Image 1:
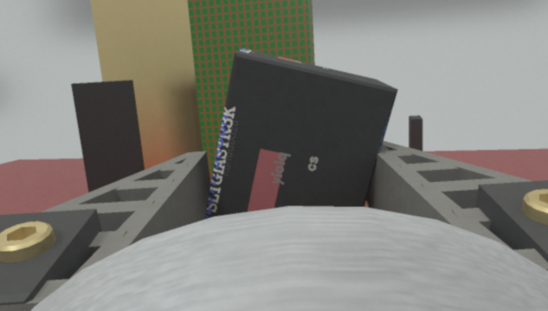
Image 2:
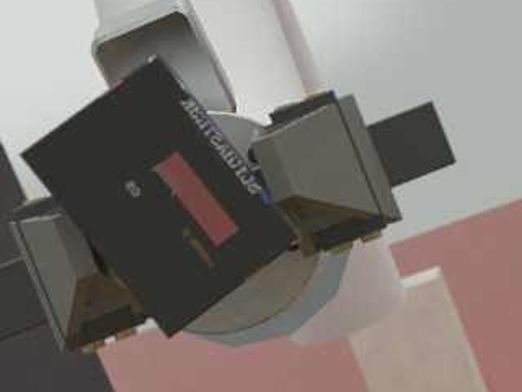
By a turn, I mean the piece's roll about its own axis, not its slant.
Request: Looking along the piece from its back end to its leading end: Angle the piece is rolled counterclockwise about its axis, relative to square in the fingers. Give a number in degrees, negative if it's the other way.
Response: -16
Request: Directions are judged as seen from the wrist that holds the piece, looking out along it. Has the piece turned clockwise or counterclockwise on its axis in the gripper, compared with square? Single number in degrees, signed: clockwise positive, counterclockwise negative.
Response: 16
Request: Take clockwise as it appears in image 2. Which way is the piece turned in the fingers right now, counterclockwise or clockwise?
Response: Counterclockwise
